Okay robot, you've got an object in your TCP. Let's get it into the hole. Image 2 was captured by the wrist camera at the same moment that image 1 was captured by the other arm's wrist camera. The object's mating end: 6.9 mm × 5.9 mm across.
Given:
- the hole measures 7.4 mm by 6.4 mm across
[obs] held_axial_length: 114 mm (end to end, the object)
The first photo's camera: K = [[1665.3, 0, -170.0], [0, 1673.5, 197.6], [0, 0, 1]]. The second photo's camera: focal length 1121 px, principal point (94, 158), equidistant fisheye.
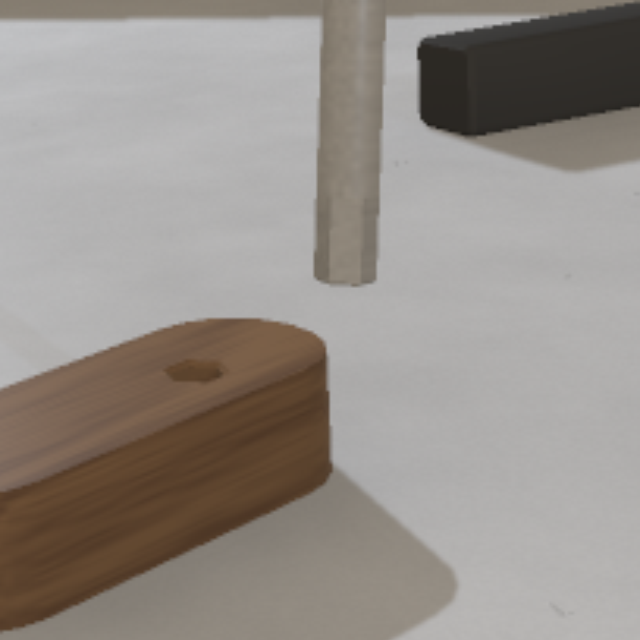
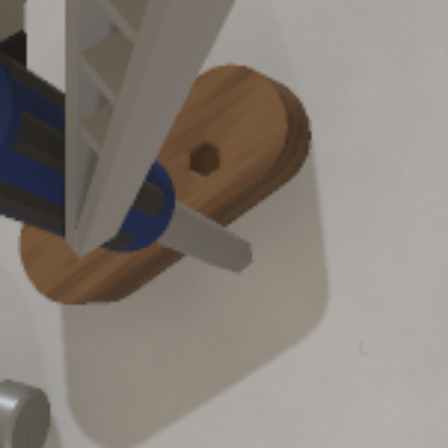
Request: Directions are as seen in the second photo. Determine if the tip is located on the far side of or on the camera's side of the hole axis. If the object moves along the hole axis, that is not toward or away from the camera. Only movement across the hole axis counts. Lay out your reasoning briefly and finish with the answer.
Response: The second photo: tip at (236, 255), hole at (203, 159)
The first photo: tip at (344, 281), hole at (196, 370)
Let g be the gap along the axis, d the offset away from the second photo's camera, and s the offset downward in the second photo
s ≈ 17.4 mm
In the second photo it looks -10.2 mm out along the axis: 0.39 g + 0.92 d - 0.09 s = -10.2
In the first photo it looks 9.4 mm out along the axis: 0.94 g - 0.02 d - 0.35 s = 9.4
Solving: g = 16.1 mm, d = -16.2 mm
So: camera's side
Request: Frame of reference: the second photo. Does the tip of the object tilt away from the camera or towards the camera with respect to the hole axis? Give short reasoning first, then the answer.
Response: Tip at (236, 255)
50 mm back along its center line: (151, 214)
If it were straight, that would be at (116, 251)
The difference has a component of 27.6 px towards the camera
At about 6.25 px/mm, that's 27.6 / 6.25 = 4.4 mm
Its back end leans asin(4.4 / 50) = 5° that way, so its tip points away from the camera
So: away
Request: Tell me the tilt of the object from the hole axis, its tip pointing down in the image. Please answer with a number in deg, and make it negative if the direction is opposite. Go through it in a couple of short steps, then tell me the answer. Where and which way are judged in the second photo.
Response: Tip at (236, 255)
50 mm back along its center line: (151, 214)
If it were straight, that would be at (116, 251)
The difference has a component of 42.4 px up in the image
At about 6.97 px/mm, that's 42.4 / 6.97 = 6.1 mm
Its back end leans asin(6.1 / 50) = 7° that way, so its tip points down in the image
So: 7
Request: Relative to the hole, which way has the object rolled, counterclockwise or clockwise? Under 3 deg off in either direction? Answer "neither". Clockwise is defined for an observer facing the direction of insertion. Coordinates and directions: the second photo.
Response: counterclockwise
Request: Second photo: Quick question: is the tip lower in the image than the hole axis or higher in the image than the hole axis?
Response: lower
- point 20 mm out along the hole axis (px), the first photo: (187, 220)
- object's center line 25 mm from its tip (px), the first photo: (352, 61)
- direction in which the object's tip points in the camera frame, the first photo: [0.01, 0.99, 0.13]
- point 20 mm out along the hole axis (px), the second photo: (163, 150)
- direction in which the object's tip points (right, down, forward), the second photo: [0.36, 0.20, 0.91]
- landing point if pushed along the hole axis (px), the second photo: (265, 256)
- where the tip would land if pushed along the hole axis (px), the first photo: (350, 415)
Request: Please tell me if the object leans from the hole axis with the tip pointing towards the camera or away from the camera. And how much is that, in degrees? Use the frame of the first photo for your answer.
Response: towards, 7 deg
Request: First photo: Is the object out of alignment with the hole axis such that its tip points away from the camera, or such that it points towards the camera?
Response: towards
